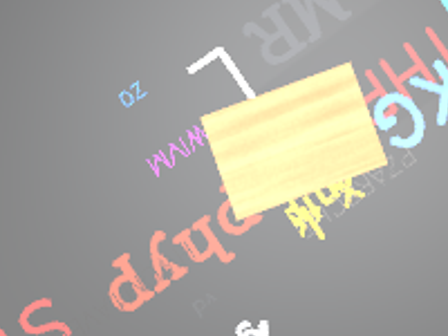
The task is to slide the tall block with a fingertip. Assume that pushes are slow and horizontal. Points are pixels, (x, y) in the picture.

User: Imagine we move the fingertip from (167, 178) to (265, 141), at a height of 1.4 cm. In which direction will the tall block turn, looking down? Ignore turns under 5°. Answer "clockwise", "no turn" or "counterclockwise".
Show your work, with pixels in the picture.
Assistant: In the picture, it goes mostly right.
The center of mass is at (293, 134).
The push's line passes through the center of mass.
Pushing right, through the center of mass, slides it with almost no turn.
Answer: no turn
